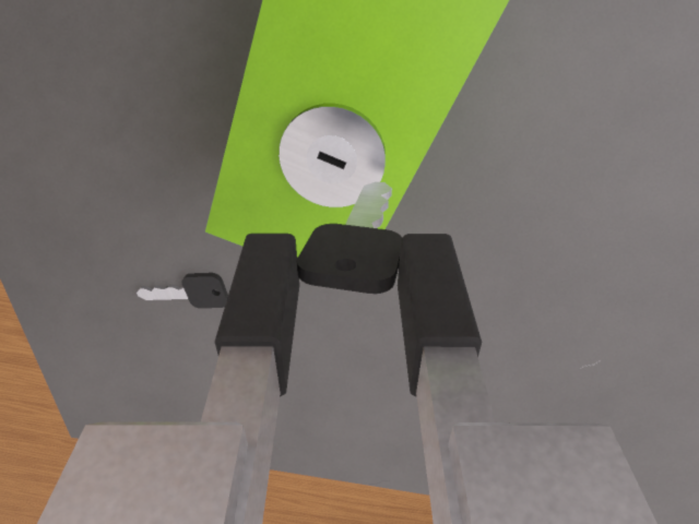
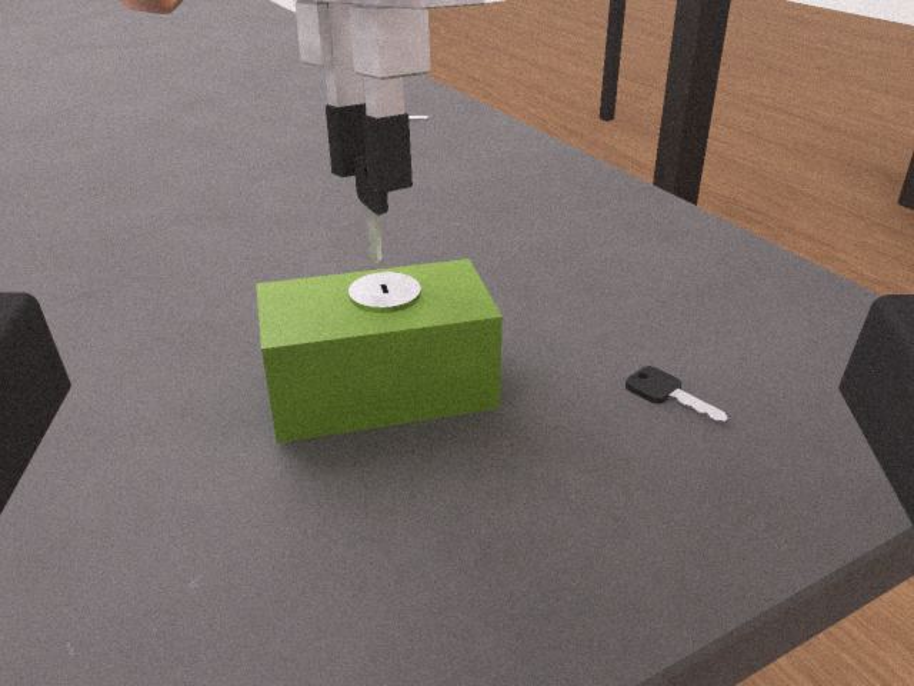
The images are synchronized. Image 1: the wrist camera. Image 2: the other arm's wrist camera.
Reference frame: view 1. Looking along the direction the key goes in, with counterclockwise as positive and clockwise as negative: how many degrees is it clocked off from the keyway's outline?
22°

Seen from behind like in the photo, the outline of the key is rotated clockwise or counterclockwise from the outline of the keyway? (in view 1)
counterclockwise

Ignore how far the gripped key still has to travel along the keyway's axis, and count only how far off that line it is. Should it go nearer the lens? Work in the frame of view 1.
Yes

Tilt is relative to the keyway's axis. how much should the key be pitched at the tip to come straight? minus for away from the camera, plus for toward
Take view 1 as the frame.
+2°

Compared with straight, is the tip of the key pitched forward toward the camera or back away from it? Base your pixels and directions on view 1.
The tip is pitched back away from the camera.

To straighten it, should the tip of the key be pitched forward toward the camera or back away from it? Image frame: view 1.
The tip should be pitched forward toward the camera.

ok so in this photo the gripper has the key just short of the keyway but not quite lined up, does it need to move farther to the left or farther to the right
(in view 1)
farther to the left

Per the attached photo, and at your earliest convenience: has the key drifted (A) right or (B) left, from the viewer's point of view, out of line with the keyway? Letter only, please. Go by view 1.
A

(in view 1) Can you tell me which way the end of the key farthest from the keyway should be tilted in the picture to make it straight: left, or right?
Right
